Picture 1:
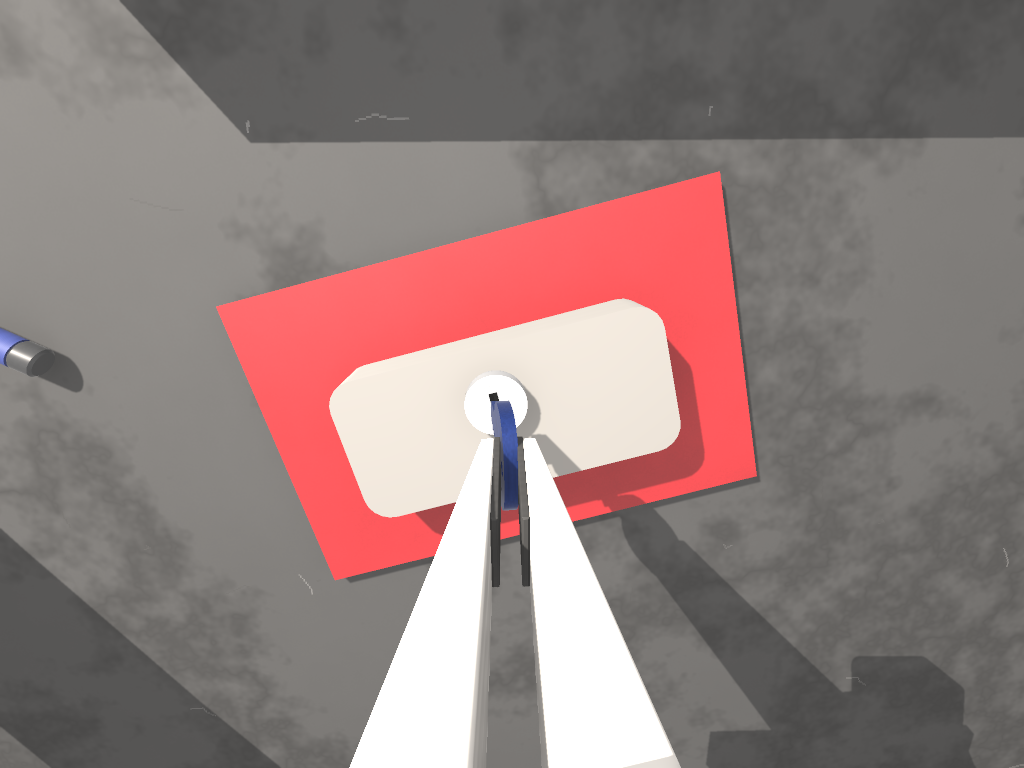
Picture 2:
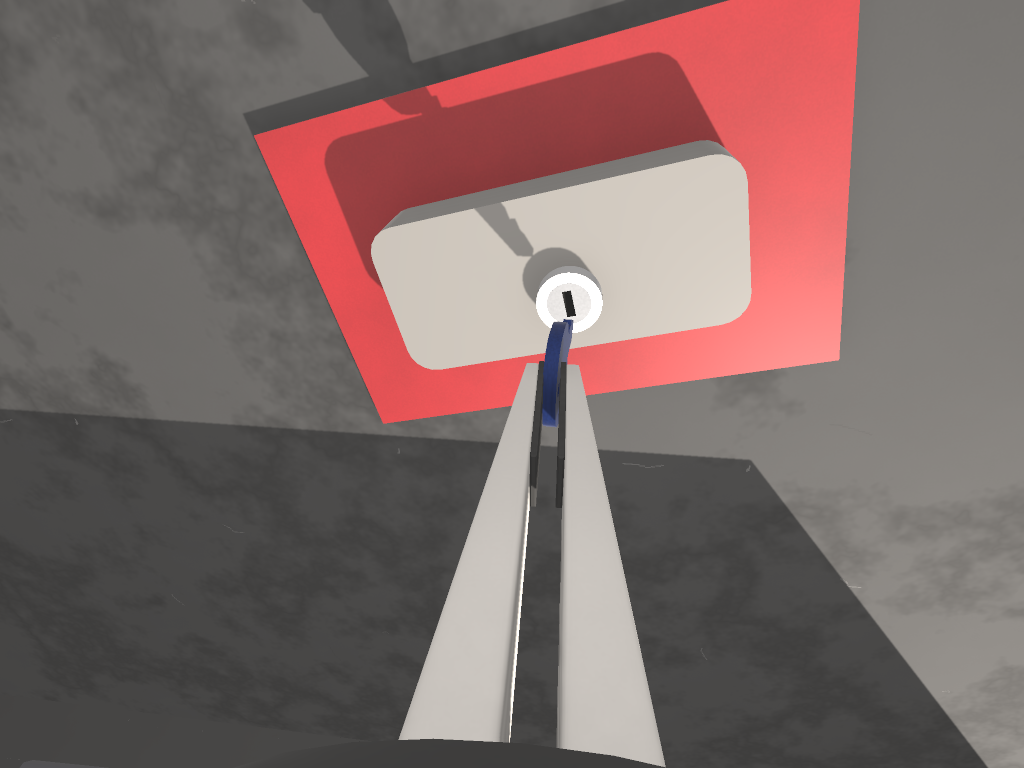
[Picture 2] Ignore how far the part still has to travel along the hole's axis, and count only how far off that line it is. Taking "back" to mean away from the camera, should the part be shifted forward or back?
forward
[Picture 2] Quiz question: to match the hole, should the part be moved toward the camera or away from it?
Toward it
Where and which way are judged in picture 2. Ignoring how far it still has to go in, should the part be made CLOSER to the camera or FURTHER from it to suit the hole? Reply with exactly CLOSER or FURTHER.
CLOSER
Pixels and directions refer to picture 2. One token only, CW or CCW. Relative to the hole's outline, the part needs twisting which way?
CCW
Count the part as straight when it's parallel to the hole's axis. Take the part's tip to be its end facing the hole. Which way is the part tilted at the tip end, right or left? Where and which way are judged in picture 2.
Right
